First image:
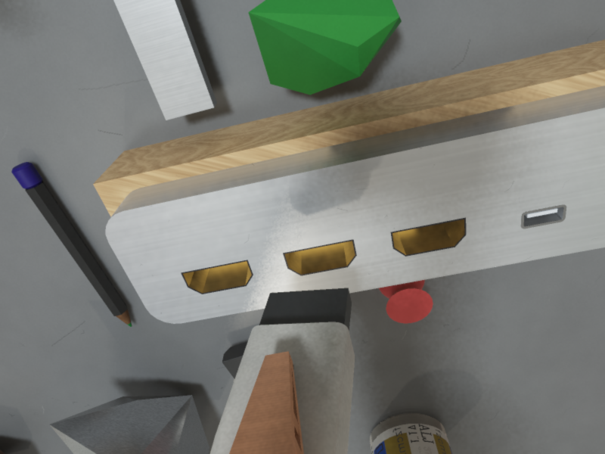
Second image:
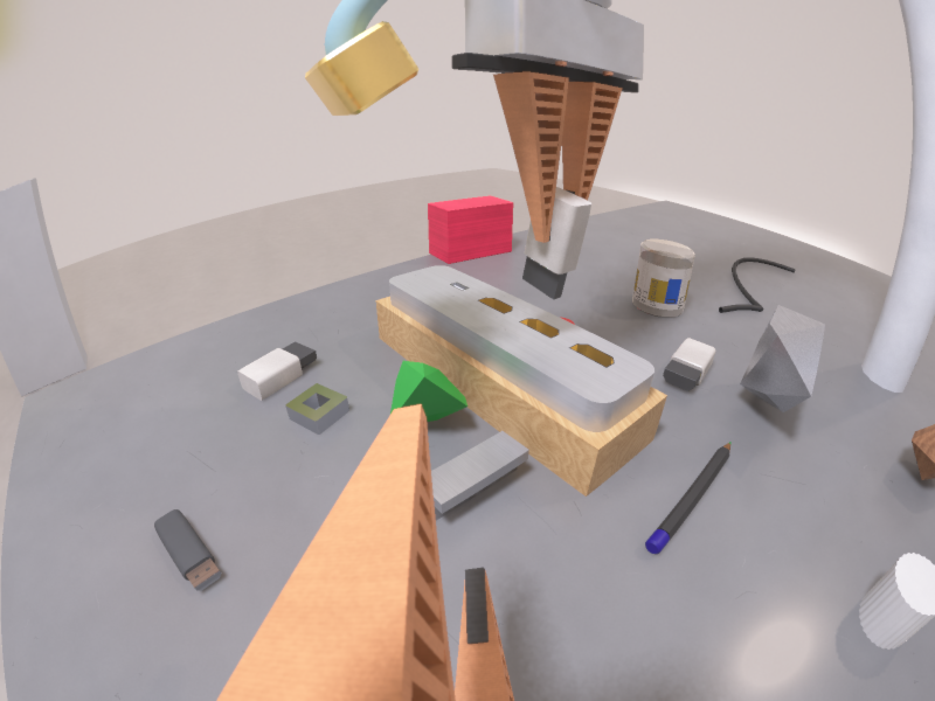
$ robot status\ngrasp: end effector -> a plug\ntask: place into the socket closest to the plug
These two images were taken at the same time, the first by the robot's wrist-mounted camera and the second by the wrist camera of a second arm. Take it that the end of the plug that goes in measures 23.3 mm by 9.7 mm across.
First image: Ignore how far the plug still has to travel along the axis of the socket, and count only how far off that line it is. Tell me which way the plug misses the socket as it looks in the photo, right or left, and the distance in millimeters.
Left, 3.7 millimeters
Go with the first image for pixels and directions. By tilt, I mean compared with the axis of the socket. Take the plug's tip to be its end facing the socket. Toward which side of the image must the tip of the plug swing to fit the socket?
Left
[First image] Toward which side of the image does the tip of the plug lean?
Right
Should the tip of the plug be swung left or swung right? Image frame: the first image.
It should be swung left.
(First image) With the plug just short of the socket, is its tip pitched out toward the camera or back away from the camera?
Out toward the camera
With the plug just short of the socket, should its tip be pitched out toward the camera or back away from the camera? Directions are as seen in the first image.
Back away from the camera
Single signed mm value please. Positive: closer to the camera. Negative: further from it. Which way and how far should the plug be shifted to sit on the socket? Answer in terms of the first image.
-3.9
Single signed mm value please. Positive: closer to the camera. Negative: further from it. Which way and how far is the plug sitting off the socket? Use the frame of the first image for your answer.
3.9
